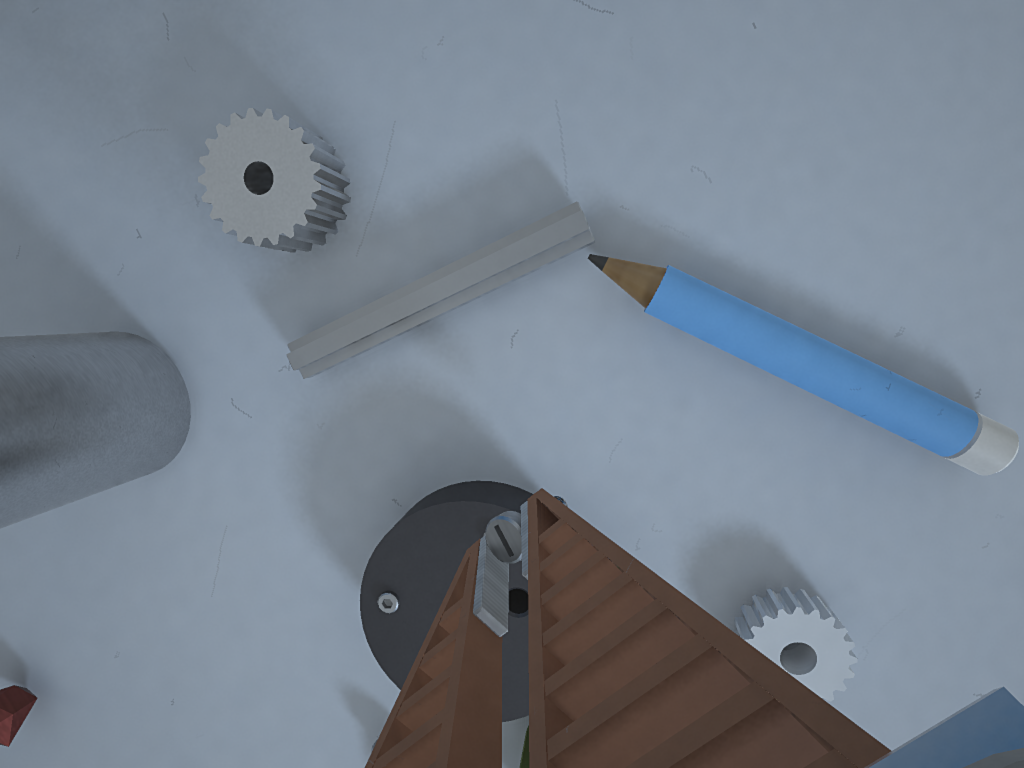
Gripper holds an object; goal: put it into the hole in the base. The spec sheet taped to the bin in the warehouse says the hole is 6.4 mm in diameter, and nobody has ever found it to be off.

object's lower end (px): [558, 506]
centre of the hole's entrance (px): [517, 602]
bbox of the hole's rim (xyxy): [504, 590, 530, 615]
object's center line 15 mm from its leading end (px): [524, 527]
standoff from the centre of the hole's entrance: 3.0 mm
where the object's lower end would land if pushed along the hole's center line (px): [559, 501]

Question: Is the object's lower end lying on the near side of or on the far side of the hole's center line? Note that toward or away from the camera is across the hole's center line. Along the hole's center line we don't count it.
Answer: near side

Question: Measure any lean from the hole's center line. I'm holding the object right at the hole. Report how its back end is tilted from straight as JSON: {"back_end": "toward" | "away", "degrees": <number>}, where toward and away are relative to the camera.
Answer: {"back_end": "away", "degrees": 7}

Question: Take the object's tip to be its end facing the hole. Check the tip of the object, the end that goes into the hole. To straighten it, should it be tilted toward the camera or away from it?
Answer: Away from it

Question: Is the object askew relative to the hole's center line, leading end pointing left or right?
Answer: right
